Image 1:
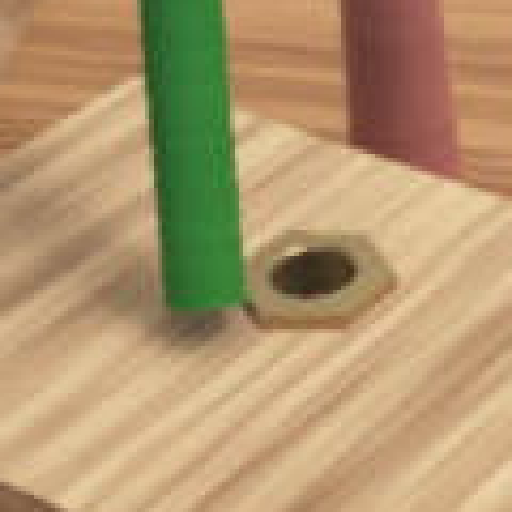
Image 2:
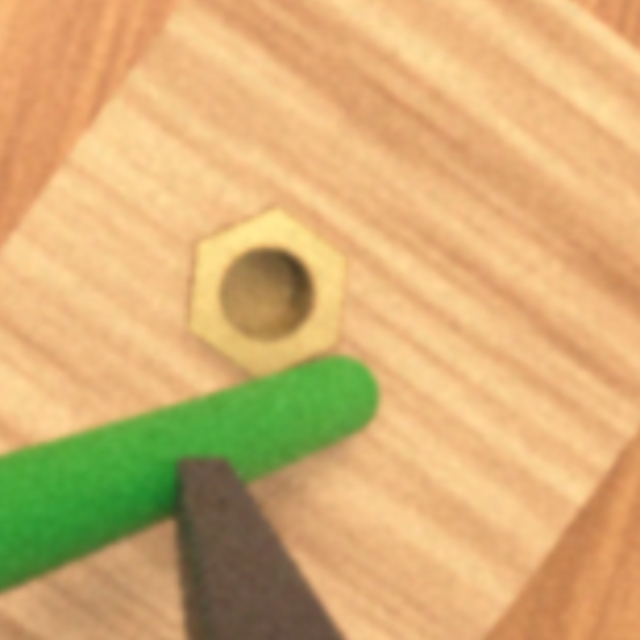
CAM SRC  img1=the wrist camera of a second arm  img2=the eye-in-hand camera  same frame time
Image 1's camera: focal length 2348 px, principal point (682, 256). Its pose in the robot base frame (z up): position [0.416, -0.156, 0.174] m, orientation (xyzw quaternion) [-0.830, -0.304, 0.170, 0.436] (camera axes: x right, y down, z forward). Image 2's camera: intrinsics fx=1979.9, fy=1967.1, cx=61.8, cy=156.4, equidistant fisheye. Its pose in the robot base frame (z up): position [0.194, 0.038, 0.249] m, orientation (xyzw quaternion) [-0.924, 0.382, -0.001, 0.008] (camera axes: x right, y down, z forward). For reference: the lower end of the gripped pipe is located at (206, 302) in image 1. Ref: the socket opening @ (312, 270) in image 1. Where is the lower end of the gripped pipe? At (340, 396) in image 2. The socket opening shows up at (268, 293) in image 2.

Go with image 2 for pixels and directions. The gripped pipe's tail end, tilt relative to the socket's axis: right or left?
Left
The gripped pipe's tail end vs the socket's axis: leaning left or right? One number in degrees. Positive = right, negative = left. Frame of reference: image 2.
-23
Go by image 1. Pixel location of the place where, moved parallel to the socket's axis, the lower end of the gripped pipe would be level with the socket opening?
(208, 315)
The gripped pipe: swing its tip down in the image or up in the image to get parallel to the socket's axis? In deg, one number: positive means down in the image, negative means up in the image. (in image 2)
0
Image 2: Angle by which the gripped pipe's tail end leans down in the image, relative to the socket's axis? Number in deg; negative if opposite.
0
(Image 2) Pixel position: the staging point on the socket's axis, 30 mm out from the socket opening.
(293, 308)
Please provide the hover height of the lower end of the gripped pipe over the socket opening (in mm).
2
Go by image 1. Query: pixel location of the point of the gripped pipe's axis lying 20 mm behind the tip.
(193, 153)
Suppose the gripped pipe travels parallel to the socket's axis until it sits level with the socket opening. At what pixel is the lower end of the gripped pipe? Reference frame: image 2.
(338, 394)
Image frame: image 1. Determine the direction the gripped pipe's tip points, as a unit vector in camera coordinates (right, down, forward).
[0.04, 0.98, 0.20]
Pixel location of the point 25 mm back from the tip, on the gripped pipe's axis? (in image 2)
(286, 417)
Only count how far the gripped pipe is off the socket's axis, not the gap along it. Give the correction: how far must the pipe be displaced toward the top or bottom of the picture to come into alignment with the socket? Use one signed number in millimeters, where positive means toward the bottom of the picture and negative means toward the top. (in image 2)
-13 mm
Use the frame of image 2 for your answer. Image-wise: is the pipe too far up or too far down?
Too far down
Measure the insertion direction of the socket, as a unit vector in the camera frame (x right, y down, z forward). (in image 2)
[0.00, 0.01, 1.00]
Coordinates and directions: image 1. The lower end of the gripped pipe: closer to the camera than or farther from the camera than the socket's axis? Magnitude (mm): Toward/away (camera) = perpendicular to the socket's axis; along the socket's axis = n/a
7 mm closer
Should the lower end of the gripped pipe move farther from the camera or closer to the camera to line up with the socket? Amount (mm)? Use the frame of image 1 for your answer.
7 mm farther
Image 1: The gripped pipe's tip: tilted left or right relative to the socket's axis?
Left
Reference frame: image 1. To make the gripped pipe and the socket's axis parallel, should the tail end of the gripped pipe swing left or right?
Left
